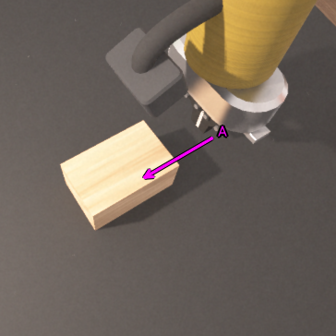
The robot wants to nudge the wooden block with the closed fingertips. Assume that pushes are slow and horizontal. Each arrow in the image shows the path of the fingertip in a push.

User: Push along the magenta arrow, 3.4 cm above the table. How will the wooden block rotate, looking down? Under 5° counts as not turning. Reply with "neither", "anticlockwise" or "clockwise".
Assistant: clockwise
